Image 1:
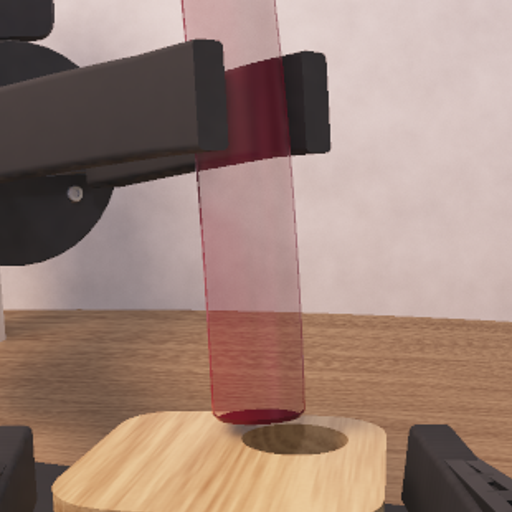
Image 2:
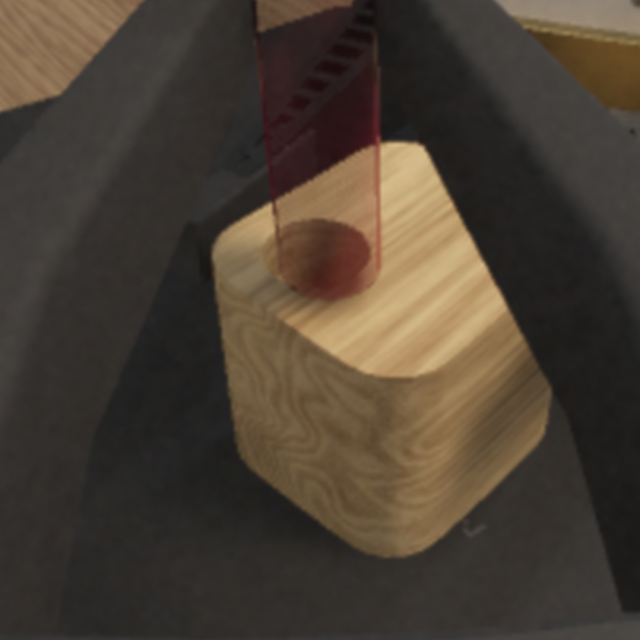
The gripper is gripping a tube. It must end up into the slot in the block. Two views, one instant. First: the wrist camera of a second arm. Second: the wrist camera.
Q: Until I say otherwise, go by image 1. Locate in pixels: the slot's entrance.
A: [295, 438]
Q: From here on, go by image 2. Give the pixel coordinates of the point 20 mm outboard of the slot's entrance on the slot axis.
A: [311, 160]
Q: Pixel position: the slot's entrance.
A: [316, 252]
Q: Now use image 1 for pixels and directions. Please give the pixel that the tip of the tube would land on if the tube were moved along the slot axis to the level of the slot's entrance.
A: [259, 431]
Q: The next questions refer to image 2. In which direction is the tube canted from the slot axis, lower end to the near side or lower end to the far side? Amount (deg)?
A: 5° to the far side
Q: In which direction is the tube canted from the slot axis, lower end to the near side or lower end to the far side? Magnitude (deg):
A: 5° to the far side
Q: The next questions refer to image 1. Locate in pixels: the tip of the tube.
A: [259, 416]
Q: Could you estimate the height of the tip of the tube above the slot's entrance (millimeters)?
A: 2.7
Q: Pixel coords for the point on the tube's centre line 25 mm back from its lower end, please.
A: [251, 272]
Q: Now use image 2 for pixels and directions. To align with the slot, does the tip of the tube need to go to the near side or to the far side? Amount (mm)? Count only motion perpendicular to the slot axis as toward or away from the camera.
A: 7.1 mm to the far side
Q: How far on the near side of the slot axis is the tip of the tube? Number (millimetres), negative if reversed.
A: 7.1
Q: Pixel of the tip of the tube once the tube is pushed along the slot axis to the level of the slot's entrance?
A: [331, 279]
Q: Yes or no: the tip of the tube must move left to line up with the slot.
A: Yes
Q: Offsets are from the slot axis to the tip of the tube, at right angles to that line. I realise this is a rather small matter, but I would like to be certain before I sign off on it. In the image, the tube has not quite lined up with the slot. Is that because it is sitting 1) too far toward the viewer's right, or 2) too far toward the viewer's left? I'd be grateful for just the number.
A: 1
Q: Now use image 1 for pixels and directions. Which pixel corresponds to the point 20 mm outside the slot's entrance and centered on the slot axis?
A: [295, 322]
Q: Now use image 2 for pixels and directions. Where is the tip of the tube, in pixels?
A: [330, 267]
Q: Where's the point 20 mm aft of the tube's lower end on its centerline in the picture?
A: [325, 179]
